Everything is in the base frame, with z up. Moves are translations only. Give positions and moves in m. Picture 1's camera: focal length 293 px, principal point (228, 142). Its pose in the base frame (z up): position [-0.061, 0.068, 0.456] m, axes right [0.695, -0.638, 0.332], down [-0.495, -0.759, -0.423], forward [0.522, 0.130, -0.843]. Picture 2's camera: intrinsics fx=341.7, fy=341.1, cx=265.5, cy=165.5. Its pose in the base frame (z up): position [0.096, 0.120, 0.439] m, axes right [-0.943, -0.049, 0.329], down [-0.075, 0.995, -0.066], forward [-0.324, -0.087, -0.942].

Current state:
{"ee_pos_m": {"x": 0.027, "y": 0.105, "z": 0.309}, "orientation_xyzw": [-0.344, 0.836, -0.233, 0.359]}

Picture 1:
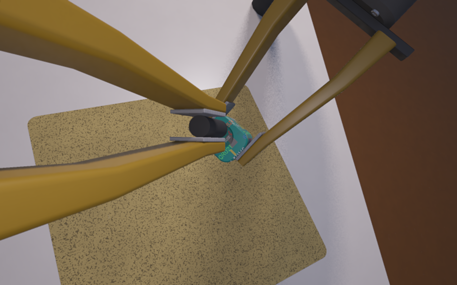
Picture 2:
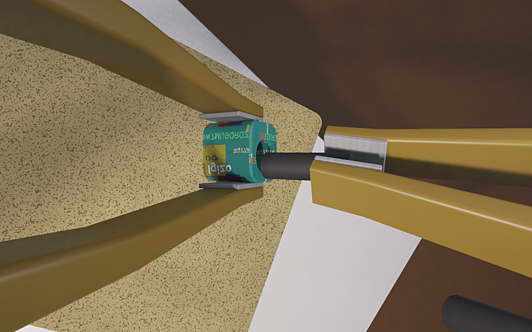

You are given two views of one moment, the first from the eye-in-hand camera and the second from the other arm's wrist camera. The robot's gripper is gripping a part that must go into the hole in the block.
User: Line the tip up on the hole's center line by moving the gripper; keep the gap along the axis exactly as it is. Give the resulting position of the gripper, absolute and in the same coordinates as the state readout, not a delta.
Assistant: {"x": 0.025, "y": 0.100, "z": 0.307}
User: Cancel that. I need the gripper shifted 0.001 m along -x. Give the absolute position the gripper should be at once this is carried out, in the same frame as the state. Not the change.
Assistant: {"x": 0.026, "y": 0.105, "z": 0.309}
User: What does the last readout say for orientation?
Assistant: [-0.344, 0.836, -0.233, 0.359]
